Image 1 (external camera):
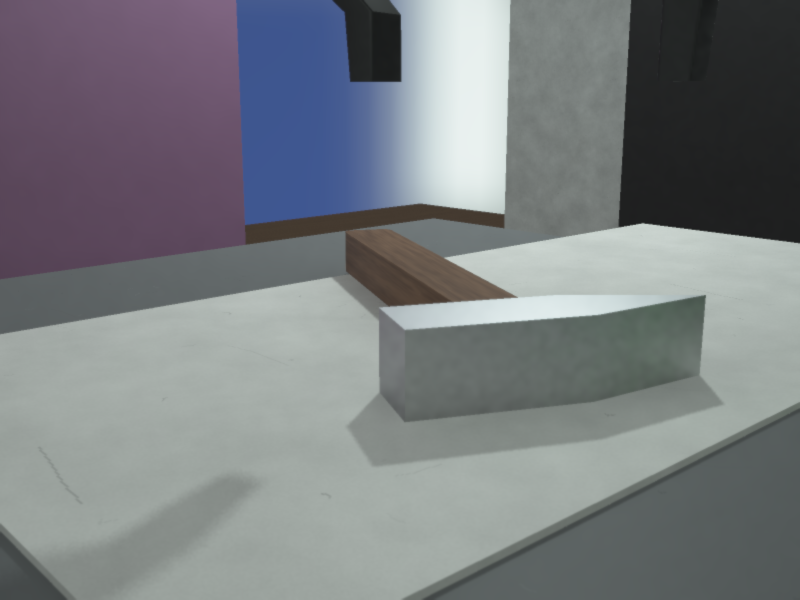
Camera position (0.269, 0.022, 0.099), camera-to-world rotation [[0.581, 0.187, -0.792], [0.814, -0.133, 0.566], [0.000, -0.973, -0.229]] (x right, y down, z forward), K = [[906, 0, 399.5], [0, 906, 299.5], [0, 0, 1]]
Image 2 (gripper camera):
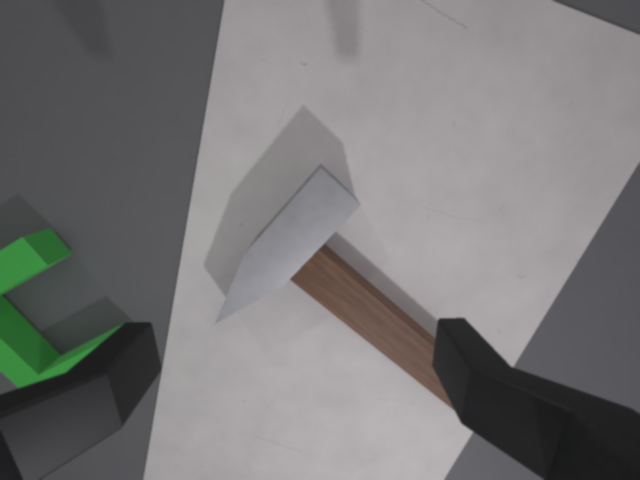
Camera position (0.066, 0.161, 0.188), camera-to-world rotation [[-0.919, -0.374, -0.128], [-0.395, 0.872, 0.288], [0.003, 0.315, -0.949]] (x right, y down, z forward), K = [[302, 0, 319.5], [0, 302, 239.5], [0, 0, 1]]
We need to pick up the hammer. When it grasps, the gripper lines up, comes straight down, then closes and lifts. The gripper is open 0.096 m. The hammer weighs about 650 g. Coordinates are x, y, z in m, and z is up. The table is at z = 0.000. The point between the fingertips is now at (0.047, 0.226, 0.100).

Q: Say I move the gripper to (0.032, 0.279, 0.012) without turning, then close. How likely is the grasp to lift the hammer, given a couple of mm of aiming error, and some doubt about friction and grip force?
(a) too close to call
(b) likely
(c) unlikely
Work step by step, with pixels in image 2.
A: Open fingertips: (225, 329) and (366, 327)
Their height above the table: 0.012 m
Way in: a finger hits the hammer at (383, 322).
Answer: c

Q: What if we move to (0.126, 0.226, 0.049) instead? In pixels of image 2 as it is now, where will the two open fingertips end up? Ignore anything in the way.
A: (46, 221) and (249, 218)

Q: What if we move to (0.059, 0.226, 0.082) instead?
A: (151, 306) and (391, 303)

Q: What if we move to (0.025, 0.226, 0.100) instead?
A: (217, 367) and (488, 363)

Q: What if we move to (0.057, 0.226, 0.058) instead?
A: (181, 282) and (383, 279)

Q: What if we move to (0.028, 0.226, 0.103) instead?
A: (207, 367) and (484, 364)

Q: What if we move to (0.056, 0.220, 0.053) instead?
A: (190, 267) and (388, 264)

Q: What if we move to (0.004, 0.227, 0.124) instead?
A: (262, 449) and (591, 444)
